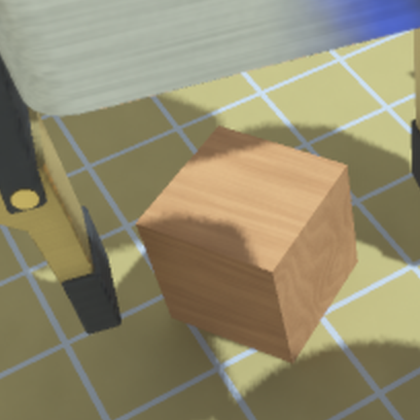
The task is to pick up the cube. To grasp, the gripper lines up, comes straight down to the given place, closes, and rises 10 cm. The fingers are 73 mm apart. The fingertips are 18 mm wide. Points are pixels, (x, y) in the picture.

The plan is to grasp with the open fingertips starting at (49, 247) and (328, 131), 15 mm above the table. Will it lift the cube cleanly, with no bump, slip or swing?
No
